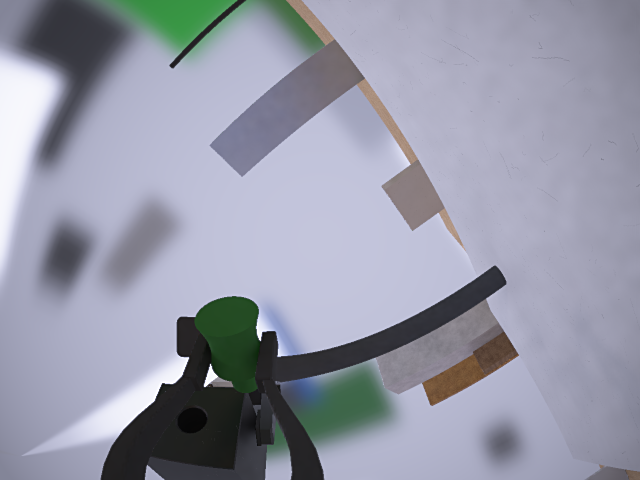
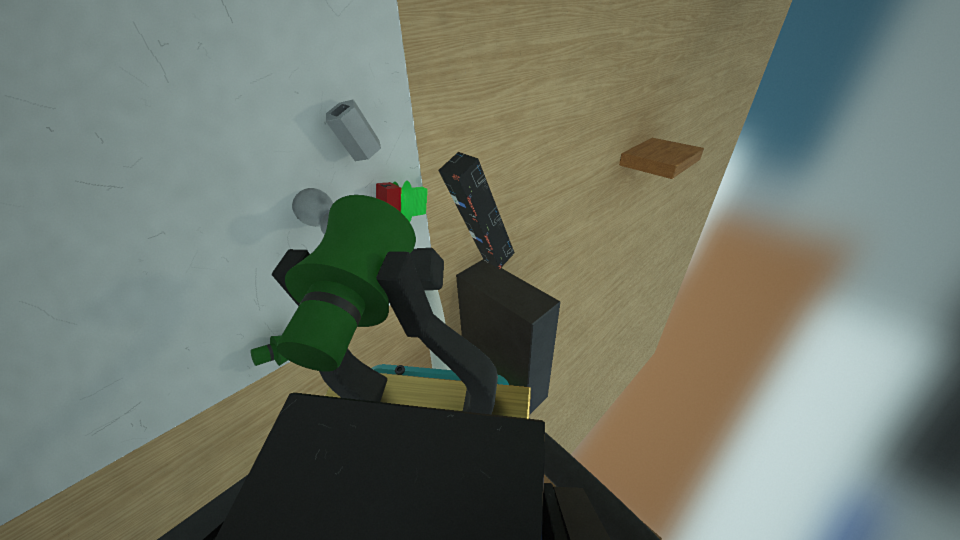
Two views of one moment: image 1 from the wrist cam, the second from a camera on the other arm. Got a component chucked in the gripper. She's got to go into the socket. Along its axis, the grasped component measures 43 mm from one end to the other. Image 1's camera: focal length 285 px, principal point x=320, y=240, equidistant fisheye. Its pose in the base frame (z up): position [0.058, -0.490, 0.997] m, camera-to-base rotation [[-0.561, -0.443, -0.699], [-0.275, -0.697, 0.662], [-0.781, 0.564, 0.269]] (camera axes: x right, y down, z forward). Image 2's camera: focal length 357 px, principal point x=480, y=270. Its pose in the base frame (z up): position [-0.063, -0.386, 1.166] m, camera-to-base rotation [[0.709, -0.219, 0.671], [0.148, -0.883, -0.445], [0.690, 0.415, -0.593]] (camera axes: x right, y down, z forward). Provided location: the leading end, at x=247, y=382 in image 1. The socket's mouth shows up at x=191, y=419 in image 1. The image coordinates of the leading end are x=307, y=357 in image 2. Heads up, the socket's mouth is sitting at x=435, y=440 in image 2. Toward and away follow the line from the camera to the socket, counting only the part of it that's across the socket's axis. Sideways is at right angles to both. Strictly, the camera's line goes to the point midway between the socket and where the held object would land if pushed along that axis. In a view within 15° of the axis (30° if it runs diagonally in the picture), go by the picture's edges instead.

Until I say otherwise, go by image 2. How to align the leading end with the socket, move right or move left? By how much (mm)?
Right, 34.0 mm

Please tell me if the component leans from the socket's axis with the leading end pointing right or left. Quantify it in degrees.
0 deg

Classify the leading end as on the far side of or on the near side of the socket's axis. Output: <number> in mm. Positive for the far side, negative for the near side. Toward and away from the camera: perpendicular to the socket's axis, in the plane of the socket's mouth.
-3.7

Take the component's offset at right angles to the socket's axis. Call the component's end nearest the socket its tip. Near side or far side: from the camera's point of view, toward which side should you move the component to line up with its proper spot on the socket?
Far side

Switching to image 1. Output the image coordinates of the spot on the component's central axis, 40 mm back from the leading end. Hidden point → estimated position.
x=227, y=320

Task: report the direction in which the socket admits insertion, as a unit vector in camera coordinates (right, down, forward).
[0.05, 0.92, 0.39]

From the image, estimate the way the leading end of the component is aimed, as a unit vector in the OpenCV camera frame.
[0.05, 0.92, 0.39]

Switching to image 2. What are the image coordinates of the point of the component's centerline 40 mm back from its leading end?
x=369, y=237

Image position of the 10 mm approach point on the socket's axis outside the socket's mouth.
x=444, y=399

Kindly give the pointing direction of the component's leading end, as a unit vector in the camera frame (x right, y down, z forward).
[-0.15, 0.75, -0.65]

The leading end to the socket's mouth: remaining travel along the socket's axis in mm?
9.2 mm

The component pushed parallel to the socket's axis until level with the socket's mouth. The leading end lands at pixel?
x=287, y=396

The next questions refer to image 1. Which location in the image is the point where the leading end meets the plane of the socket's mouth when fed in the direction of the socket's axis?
x=250, y=393
